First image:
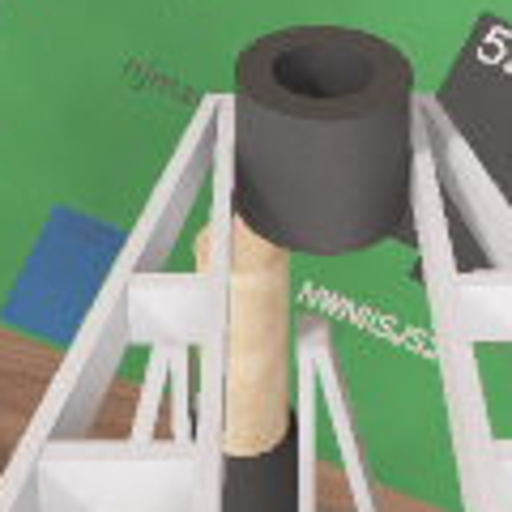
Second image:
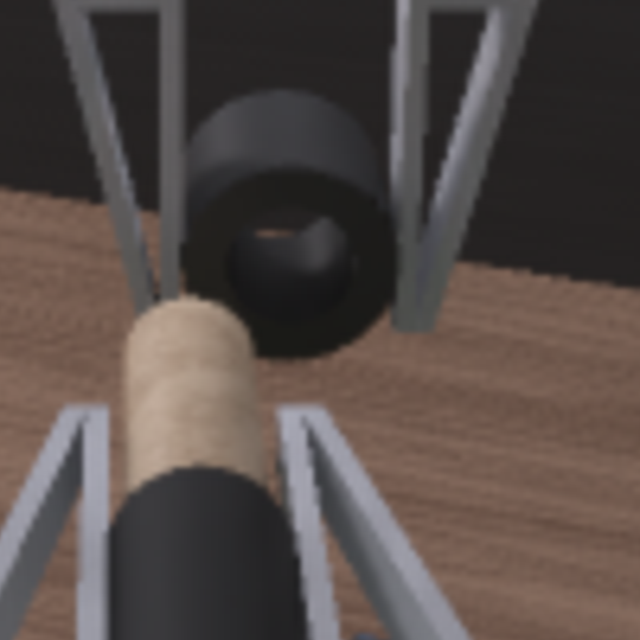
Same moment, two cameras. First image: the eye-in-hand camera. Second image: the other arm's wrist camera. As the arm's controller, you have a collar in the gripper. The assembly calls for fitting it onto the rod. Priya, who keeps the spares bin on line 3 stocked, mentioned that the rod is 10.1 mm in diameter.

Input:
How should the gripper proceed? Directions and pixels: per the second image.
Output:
Shift the collar 9 mm to the left and 3 mm further from the camera. Then slide it straight on.
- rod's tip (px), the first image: [240, 243]
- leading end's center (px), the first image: [320, 199]
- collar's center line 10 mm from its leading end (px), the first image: [322, 116]
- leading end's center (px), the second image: [290, 266]
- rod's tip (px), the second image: [188, 356]
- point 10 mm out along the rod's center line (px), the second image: [184, 294]
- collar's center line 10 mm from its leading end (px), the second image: [282, 210]
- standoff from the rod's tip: 8 mm
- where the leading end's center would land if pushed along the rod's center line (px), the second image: [298, 315]
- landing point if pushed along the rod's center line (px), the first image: [320, 264]
